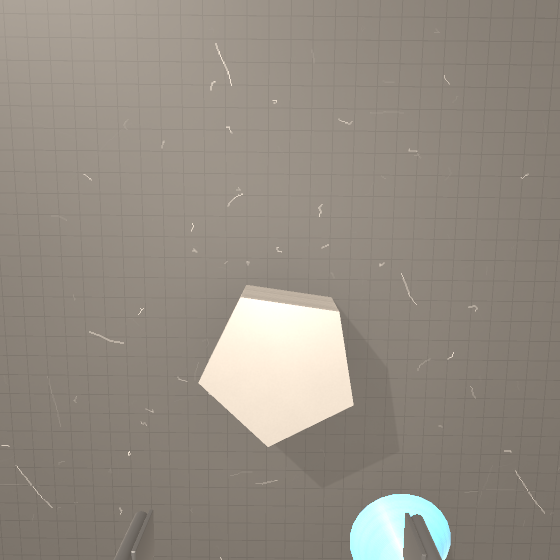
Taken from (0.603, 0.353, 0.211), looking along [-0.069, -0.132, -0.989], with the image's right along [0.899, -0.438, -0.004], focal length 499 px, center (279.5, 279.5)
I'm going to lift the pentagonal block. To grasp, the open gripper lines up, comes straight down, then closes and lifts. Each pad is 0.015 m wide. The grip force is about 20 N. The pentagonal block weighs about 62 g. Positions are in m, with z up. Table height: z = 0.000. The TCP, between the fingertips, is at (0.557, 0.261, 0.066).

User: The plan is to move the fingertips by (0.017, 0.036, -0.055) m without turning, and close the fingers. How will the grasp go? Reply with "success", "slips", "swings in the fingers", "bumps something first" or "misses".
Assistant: success

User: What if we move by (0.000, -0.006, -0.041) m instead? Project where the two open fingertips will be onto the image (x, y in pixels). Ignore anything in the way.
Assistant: (187, 477) and (385, 479)

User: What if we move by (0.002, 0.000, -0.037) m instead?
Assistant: (183, 468) and (385, 470)

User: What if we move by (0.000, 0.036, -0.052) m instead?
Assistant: (145, 377) and (337, 379)

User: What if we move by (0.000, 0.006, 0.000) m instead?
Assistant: (144, 514) and (395, 517)
